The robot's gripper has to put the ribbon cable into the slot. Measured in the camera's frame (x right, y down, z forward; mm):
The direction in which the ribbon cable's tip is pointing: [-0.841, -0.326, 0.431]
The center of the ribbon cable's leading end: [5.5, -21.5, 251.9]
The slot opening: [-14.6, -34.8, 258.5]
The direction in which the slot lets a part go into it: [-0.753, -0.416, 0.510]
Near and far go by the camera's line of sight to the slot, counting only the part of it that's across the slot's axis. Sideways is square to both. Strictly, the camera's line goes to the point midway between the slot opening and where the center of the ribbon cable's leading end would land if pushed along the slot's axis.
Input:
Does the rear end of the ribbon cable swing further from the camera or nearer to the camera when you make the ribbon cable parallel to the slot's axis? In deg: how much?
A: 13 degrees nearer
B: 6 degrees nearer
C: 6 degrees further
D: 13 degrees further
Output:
B

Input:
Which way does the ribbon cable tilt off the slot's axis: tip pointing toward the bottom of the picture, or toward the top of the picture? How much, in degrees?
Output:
Down, 6 degrees

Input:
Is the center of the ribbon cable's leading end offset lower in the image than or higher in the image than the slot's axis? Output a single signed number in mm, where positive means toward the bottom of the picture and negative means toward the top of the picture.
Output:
+2.7

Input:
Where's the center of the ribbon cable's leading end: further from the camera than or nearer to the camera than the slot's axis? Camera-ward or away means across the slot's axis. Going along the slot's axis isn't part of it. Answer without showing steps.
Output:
Further
